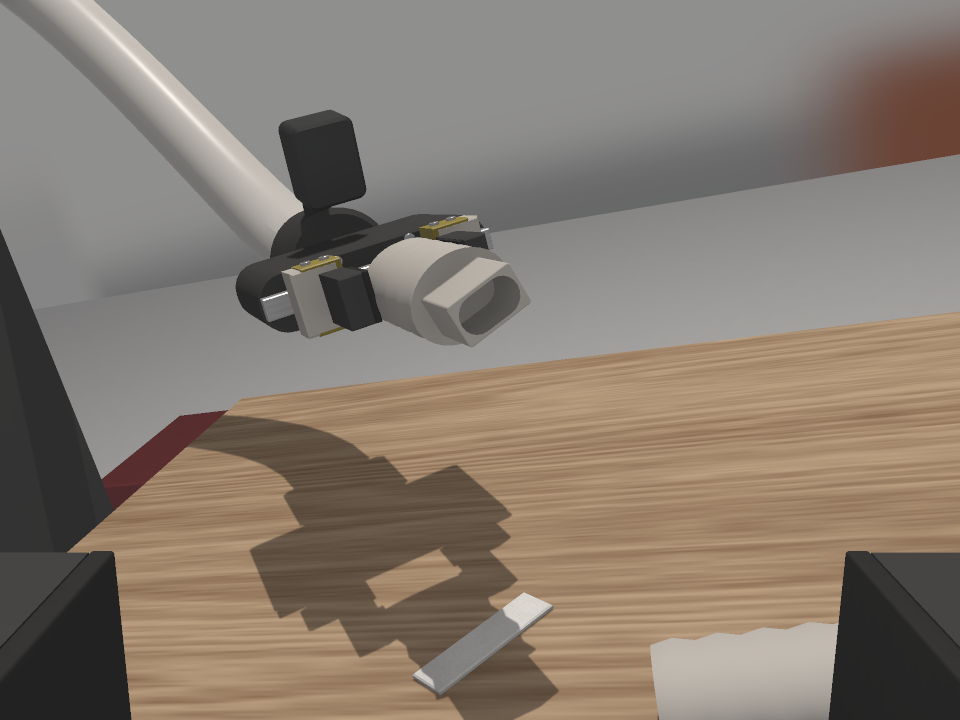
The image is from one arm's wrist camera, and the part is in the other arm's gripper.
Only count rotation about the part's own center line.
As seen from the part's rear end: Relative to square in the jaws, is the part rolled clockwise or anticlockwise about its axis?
Clockwise
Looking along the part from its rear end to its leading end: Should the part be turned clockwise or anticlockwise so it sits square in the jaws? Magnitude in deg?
Anticlockwise, 18°
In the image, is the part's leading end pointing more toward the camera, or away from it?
Toward
